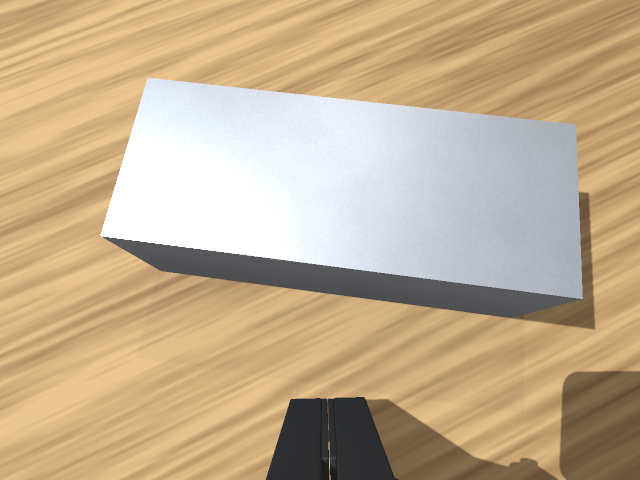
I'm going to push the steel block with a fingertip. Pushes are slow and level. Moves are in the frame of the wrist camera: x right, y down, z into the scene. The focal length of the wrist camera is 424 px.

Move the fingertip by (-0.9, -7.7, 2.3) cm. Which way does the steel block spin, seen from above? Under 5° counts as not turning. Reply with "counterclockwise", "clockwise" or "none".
clockwise

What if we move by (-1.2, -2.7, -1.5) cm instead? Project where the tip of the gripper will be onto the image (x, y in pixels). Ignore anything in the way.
(282, 333)

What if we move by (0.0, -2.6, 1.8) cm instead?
(327, 316)

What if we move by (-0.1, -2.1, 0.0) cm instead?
(326, 343)
